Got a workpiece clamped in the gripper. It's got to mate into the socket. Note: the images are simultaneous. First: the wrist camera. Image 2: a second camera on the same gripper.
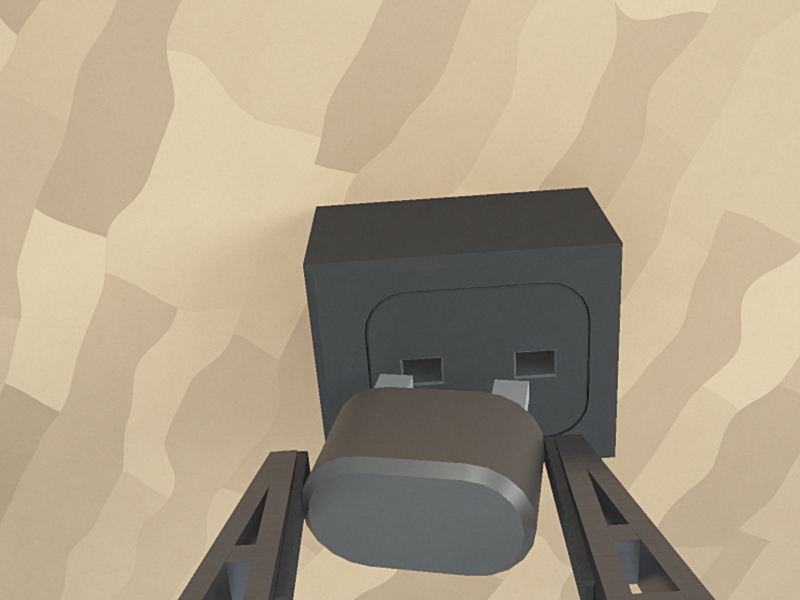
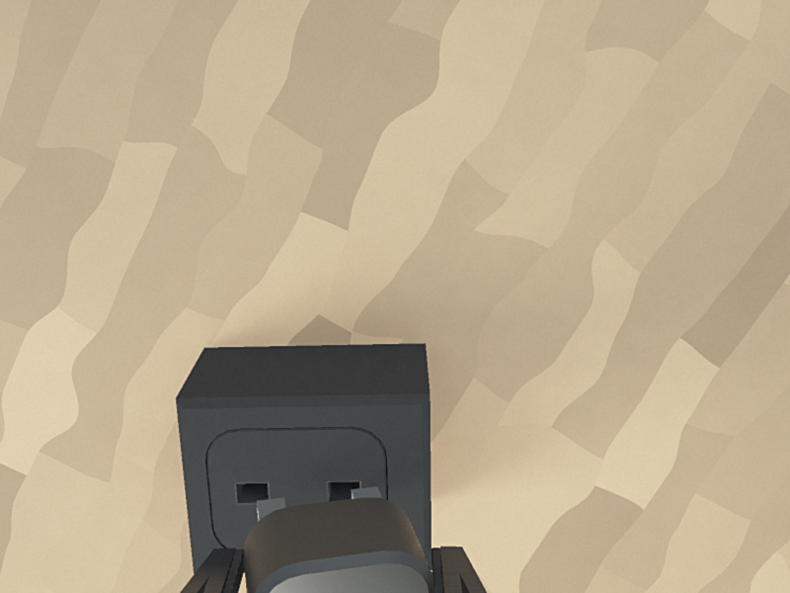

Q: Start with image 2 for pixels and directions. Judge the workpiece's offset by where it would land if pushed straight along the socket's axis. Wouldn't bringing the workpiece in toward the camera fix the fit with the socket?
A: No
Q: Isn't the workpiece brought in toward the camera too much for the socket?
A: Yes
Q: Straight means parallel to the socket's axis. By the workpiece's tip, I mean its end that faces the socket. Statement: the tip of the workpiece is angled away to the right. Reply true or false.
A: false
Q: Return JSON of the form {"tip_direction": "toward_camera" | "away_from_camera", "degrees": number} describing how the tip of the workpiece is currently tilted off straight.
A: {"tip_direction": "away_from_camera", "degrees": 2}
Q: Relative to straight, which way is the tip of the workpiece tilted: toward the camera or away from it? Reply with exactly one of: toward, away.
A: away
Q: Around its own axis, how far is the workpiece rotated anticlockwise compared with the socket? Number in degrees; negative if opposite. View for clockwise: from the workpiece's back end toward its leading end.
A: -1
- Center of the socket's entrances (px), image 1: (478, 368)
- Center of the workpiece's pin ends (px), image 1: (454, 385)
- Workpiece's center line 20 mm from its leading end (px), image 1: (436, 445)
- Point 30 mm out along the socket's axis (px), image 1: (494, 458)
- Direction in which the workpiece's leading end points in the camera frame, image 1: [0.20, -0.42, 0.88]
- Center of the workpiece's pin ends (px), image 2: (317, 500)
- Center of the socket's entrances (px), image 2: (298, 493)
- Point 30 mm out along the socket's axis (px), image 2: (283, 567)
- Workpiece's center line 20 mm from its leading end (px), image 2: (330, 547)
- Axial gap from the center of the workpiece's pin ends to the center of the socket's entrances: 4.6 mm
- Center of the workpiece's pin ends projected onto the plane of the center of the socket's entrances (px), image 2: (319, 489)
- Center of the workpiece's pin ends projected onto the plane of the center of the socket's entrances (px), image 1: (452, 373)
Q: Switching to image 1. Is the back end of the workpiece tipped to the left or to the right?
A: left
